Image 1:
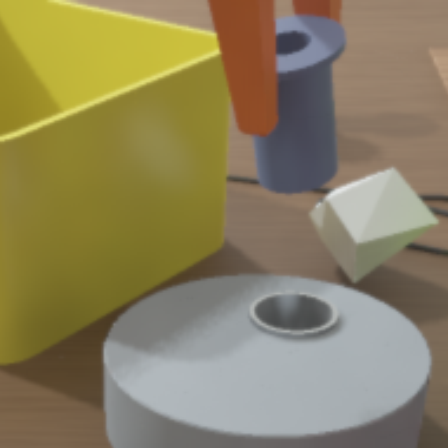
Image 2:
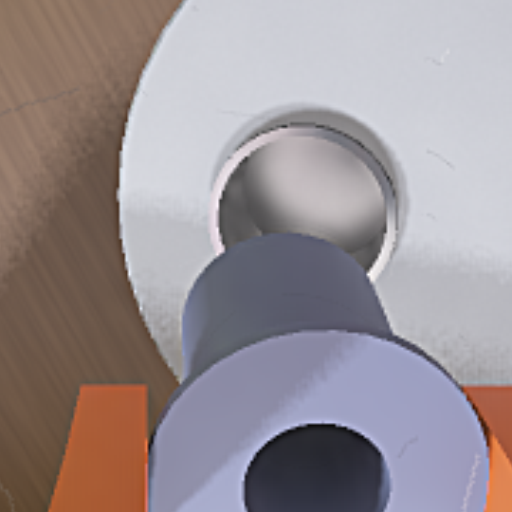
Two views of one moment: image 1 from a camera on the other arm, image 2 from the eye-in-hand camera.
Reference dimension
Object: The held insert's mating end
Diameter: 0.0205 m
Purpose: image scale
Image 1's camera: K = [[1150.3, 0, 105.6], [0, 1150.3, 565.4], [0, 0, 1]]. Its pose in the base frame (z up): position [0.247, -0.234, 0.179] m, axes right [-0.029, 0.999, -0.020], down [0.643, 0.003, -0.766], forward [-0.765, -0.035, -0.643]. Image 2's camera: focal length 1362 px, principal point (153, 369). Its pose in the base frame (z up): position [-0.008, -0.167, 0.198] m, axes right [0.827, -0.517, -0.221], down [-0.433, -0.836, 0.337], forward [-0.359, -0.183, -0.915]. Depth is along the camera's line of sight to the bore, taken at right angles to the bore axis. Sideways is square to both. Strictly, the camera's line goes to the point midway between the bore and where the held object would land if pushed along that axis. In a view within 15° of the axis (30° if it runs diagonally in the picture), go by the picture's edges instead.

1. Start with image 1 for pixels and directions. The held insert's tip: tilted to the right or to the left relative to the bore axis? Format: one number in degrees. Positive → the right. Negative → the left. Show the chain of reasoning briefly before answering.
Tip at (297, 171)
30 mm back along its center line: (287, 57)
If it were straight, that would be at (308, 47)
The difference has a component of 20.4 px to the left
At about 4.24 px/mm, that's 20.4 / 4.24 = 4.8 mm
Its tail end leans asin(4.8 / 30) = 9° that way, so its tip points to the right
So: 9

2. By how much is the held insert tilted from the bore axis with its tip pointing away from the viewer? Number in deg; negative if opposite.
10

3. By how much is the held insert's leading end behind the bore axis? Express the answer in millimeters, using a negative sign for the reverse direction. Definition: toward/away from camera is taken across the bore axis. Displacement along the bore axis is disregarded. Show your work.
Image 1: tip at (297, 171), bore at (293, 311)
Image 2: tip at (281, 327), bore at (301, 220)
Let g be the gap along the axis, d the offset away from image 1's camera, and s the offset to the right in image 1
s ≈ -2.3 mm
In image 1 it looks 35.0 mm out along the axis: 0.89 g + 0.46 d = 35.0
In image 2 it looks 3.2 mm across the axis (right is positive): -0.66 d - 0.75 s = 3.2
Solving: g = 40.5 mm, d = -2.2 mm
So: -2.2

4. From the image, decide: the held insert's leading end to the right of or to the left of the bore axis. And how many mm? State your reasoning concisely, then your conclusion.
Tip at (297, 171), bore at (293, 311)
Gap along the axis ≈ 40.6 mm
Pushed straight in, it lands at (285, 315)
Its miss has a component of 8.2 px to the left
Scale that way ≈ 3.62 px/mm
Offset = 8.2 / 3.62 = 2.3 mm
So: Left, 2.3 mm
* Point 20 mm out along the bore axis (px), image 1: (299, 244)
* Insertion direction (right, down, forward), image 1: [0.02, 0.77, 0.64]
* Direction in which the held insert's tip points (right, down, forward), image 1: [0.21, 0.65, 0.73]
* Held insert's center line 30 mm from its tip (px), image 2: (312, 468)
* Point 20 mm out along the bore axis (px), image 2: (280, 261)
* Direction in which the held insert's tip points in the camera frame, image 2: [0.00, -0.42, 0.91]
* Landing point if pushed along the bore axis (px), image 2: (323, 230)
